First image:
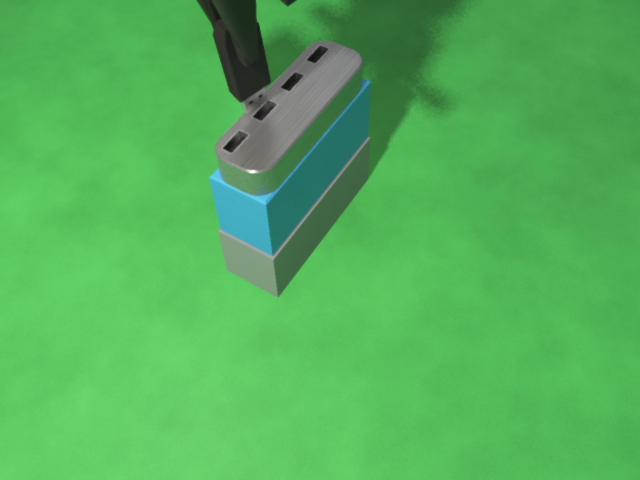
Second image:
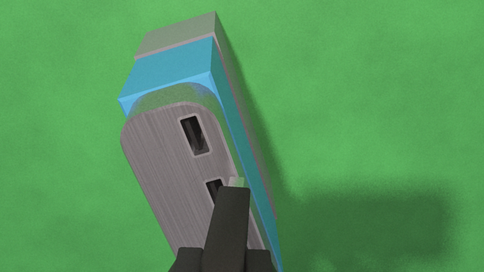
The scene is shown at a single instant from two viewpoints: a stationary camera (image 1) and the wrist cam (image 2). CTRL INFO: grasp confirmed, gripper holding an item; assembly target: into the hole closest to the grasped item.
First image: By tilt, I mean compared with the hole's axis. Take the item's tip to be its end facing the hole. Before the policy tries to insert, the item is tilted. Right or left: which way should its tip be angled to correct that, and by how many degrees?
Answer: Left, 4.3 degrees
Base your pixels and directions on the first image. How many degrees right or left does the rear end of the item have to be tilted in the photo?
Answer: 4.3° right.
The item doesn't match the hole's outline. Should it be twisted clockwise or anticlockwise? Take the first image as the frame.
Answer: anticlockwise
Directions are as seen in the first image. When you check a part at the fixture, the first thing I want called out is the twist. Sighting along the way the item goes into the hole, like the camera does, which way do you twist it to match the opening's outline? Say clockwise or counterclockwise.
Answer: counterclockwise
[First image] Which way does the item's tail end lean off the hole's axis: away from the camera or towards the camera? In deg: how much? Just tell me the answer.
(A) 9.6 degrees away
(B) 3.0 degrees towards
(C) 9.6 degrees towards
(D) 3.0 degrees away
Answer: C
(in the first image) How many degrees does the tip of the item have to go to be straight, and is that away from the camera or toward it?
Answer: 9.6°, toward the camera
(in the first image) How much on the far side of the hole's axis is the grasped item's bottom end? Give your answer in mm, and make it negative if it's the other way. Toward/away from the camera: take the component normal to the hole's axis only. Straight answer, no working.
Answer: 4
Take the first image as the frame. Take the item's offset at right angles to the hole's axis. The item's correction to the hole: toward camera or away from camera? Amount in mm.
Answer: Toward camera, 4 mm.
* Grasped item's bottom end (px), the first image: (254,104)
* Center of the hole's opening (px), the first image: (264,110)
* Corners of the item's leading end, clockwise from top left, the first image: (241,108), (262,93), (268,99), (247,114)
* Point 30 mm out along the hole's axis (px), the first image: (258,57)
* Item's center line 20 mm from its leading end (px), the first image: (247,75)
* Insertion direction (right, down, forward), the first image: [0.02, 0.59, 0.81]
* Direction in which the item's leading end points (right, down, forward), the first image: [0.07, 0.44, 0.90]
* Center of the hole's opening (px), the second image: (219,196)
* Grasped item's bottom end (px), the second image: (236,194)
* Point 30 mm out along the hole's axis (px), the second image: (218,264)
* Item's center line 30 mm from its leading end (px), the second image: (227,247)
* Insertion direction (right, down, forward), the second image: [-0.04, -0.47, 0.88]
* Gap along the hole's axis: 1 mm
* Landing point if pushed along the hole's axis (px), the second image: (236,192)
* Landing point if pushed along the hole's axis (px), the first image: (255,106)
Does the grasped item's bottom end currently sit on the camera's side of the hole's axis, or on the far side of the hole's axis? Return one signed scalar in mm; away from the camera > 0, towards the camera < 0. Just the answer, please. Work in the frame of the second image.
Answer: -1
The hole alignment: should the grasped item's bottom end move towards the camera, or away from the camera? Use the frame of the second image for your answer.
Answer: Away
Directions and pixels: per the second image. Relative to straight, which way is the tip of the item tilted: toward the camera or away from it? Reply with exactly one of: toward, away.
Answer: away
